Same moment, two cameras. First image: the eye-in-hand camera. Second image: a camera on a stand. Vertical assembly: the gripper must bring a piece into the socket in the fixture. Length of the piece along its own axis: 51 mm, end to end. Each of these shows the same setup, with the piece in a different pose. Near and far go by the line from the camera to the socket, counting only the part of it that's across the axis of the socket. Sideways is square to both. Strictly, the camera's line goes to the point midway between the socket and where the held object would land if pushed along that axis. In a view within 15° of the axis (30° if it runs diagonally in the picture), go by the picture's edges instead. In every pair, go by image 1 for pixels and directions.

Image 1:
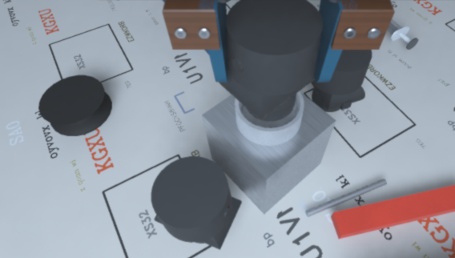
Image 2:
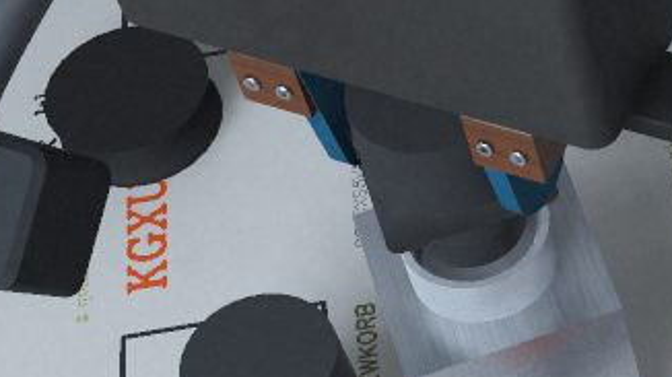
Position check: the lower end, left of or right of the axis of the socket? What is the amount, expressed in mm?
0 mm
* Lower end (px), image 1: (269,101)
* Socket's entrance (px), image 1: (269,102)
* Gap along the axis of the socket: 1 mm

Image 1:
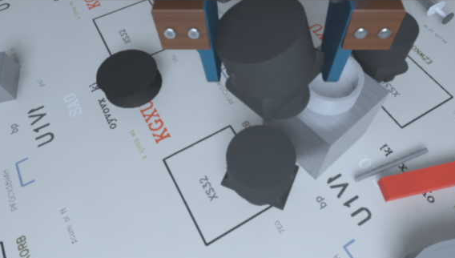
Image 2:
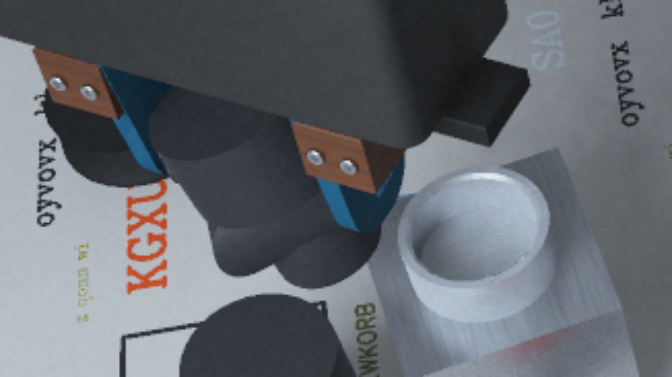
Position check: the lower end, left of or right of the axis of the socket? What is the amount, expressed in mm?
Left, 21 mm
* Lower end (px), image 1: (285,98)
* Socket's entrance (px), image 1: (331,74)
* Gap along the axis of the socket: 4 mm

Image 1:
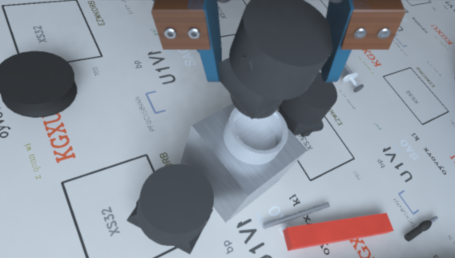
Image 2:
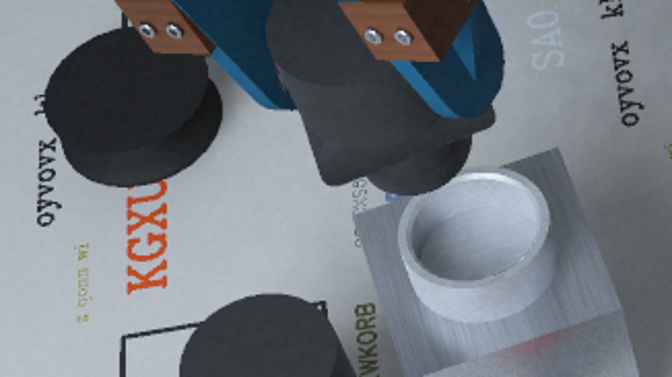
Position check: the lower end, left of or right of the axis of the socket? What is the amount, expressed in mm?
Left, 10 mm
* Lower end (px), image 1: (254,97)
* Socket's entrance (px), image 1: (259,126)
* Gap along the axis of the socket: 23 mm

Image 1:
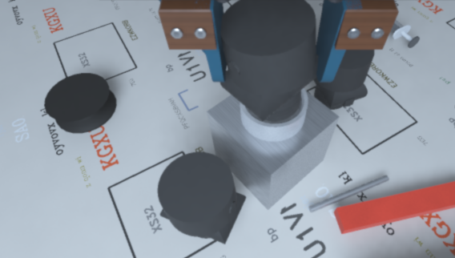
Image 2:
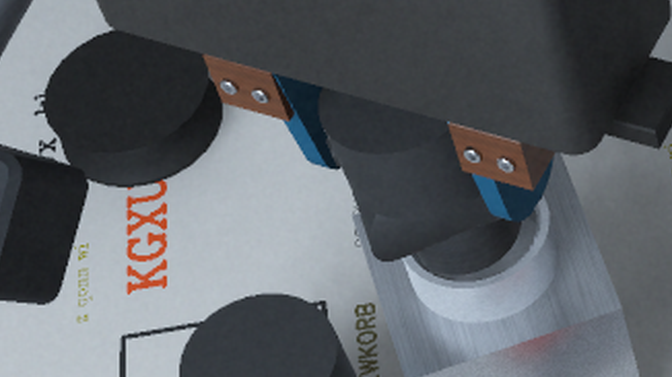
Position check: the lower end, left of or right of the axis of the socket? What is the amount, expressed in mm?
Right, 1 mm
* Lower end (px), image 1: (275,101)
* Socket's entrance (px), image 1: (273,98)
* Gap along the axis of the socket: 2 mm

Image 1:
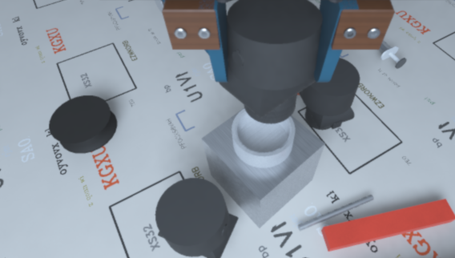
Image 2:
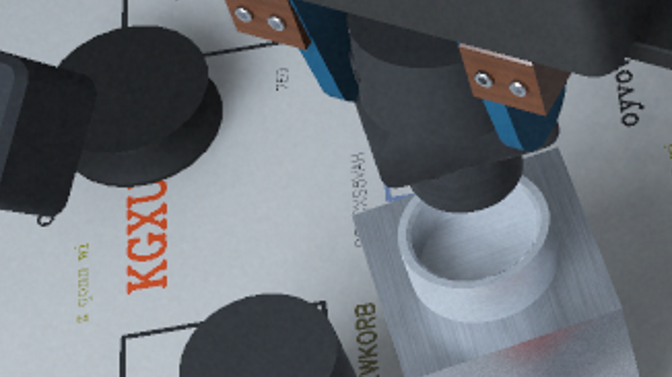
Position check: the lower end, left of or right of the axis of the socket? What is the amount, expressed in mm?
Right, 3 mm
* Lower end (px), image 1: (269,105)
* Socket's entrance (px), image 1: (263,128)
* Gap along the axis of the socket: 21 mm
